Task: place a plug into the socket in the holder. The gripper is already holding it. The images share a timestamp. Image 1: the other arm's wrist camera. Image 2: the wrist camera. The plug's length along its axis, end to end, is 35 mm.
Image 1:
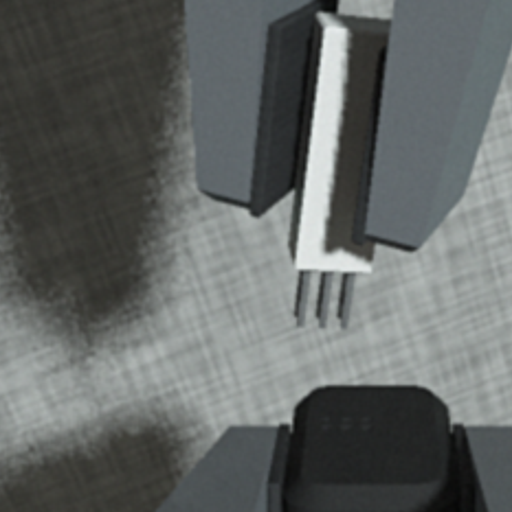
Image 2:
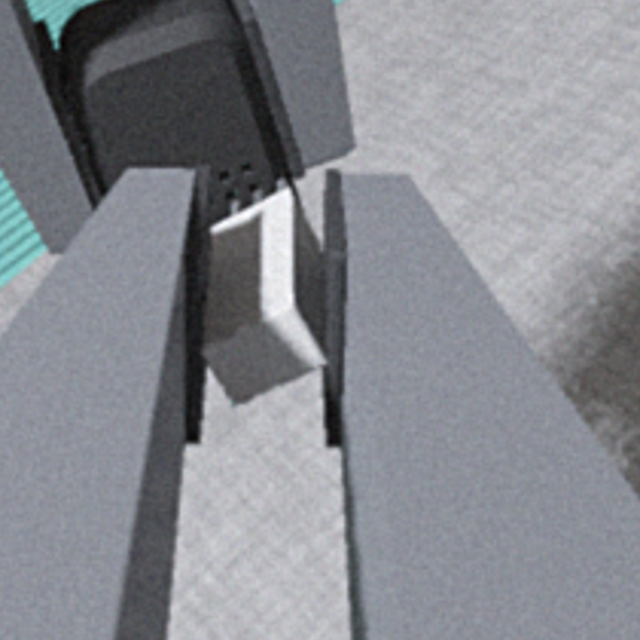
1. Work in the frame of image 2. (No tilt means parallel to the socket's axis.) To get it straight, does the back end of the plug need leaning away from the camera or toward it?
Away from the camera
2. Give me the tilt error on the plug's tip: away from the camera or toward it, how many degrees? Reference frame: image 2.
Away from the camera, 8°
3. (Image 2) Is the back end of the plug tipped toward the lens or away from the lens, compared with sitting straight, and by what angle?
Toward the lens, 8°
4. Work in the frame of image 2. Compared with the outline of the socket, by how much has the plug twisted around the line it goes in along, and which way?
Anticlockwise, 11°.
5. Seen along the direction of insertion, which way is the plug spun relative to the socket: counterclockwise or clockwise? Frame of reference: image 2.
It's spun counterclockwise.
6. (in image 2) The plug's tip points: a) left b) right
b
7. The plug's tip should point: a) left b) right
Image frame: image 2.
a
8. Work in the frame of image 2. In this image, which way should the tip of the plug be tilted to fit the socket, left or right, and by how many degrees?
Left, 8 degrees
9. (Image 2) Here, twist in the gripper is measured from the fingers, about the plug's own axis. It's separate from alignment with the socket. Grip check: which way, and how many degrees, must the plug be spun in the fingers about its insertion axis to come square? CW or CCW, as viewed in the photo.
CW 29°
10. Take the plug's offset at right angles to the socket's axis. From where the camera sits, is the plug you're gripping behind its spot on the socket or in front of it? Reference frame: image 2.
In front
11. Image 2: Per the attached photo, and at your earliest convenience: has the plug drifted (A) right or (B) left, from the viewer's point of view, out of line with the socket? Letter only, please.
A
